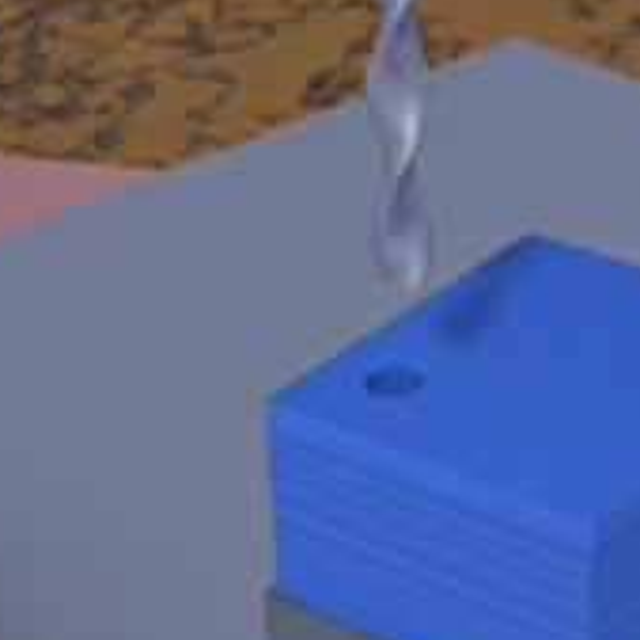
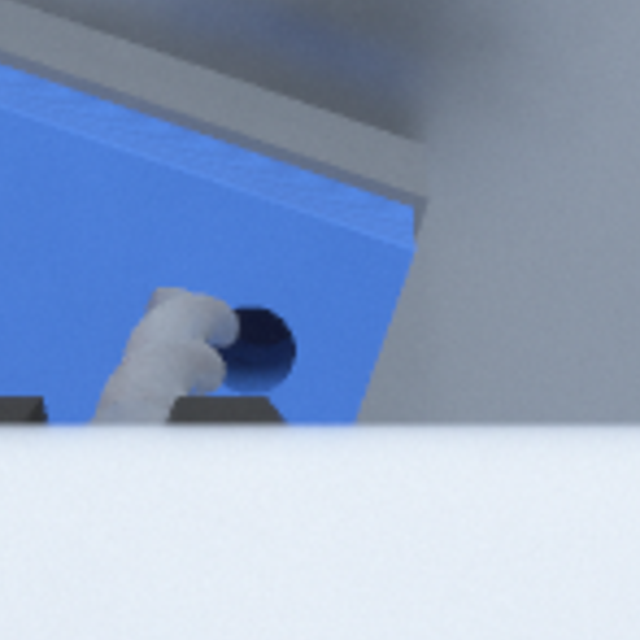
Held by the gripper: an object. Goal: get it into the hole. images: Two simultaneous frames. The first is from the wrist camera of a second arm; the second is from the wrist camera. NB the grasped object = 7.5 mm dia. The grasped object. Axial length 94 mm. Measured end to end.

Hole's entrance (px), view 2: [250, 350]
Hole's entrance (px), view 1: [393, 381]
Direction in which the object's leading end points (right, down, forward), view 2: [0.00, -0.24, 0.97]
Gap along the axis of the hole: 0.0177 m
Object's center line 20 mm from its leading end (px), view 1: [397, 121]
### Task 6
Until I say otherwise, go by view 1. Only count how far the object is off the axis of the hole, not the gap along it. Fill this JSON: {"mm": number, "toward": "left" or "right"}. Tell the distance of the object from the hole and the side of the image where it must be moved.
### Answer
{"mm": 1.4, "toward": "left"}
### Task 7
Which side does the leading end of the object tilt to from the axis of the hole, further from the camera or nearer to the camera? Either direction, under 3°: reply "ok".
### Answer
ok
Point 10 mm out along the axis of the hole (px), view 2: [245, 372]
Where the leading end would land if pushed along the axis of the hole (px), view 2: [207, 281]
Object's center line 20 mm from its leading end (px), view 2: [174, 362]
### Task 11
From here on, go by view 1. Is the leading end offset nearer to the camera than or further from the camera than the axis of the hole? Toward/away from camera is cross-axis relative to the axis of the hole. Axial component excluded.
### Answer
Nearer
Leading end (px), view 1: [401, 278]
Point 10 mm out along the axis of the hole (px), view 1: [391, 310]
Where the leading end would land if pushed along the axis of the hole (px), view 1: [405, 408]
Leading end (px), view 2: [193, 316]
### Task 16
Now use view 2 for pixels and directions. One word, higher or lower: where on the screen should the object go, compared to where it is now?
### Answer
lower
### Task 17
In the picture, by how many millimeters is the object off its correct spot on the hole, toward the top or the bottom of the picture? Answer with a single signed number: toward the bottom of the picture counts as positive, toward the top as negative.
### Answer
-5.9 mm
